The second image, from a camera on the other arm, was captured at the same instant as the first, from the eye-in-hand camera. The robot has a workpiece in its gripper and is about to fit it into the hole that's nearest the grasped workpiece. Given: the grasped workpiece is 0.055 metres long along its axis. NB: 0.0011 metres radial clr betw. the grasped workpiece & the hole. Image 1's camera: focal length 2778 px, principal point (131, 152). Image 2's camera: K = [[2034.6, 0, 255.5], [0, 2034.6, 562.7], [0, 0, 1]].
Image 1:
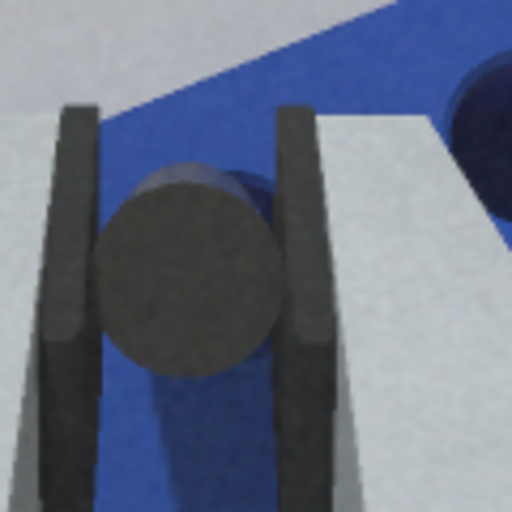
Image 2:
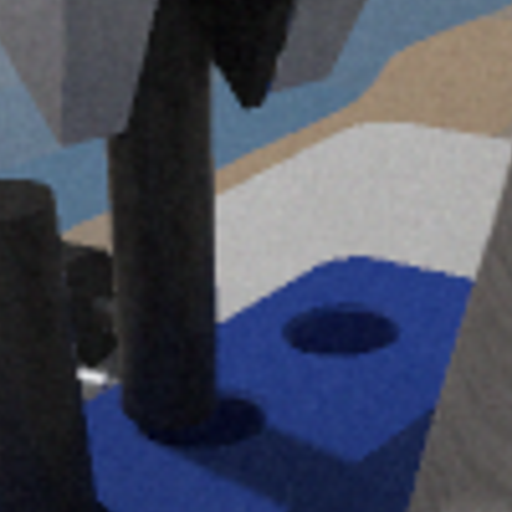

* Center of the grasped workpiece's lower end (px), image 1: (189, 231)
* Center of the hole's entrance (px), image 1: (229, 266)
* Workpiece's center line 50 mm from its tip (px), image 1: (186, 273)
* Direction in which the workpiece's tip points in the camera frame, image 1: [0.02, -0.01, 1.00]
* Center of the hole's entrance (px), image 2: (206, 416)
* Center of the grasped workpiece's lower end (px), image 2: (169, 401)
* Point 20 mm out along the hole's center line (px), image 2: (186, 226)
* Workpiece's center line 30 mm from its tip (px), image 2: (158, 124)
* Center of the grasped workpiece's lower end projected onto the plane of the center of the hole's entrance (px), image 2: (171, 417)
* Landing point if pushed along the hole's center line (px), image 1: (189, 234)
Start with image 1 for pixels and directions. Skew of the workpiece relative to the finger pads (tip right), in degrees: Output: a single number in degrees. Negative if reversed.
0.2
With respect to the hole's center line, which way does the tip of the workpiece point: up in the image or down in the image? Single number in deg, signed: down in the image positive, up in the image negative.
-9.3
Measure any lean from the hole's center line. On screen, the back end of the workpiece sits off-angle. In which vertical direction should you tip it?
Up
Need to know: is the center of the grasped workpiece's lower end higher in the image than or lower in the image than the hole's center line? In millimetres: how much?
Higher, 2.2 mm
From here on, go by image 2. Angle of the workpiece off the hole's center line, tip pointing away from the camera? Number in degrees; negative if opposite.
8.6
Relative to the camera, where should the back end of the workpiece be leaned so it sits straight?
Away from the camera
